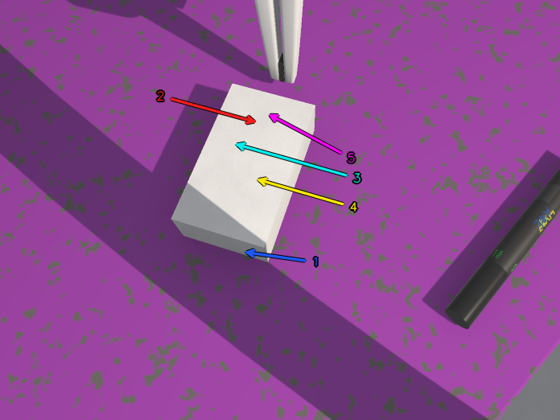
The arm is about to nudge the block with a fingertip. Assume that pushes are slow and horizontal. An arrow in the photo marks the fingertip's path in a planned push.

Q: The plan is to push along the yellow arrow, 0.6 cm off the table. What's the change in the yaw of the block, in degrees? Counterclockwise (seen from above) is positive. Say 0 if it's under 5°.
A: 0

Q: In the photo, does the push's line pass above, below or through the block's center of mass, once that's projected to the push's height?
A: Through it

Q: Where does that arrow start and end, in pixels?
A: From (342, 204) to (259, 179)
